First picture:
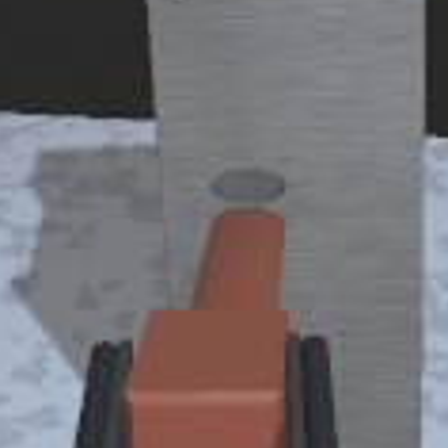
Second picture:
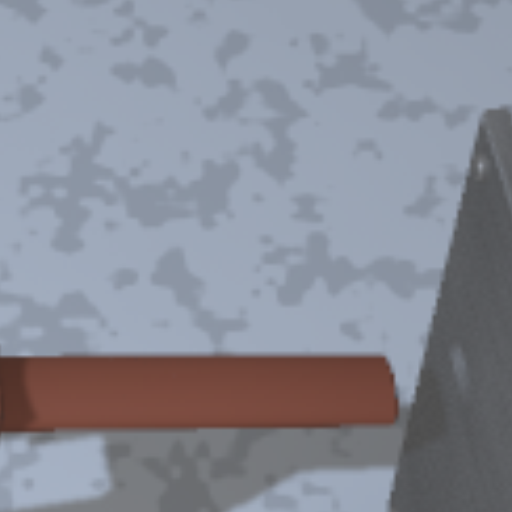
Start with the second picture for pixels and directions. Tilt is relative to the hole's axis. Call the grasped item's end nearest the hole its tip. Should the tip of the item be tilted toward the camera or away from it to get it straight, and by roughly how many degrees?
Toward the camera, 9°

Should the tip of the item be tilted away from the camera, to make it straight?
No

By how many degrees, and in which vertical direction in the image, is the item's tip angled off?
8° down

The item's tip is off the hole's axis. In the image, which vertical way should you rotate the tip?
Up
